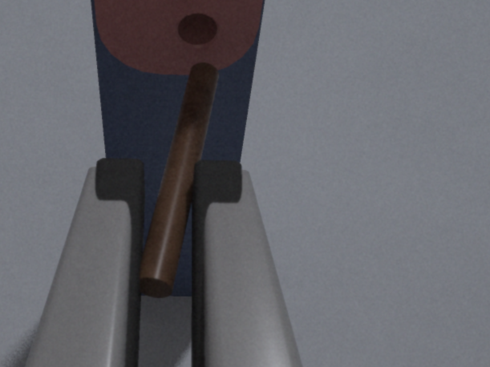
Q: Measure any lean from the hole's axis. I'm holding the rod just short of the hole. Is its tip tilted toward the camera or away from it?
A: Away from the camera.
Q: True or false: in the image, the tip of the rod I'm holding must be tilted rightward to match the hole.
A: False
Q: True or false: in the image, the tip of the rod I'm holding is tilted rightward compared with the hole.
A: True
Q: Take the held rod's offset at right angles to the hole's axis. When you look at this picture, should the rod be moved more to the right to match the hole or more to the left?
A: left
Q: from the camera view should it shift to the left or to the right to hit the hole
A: to the left
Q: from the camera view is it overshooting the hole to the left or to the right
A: to the right
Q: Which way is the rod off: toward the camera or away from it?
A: Away from the camera, 5.4 mm.
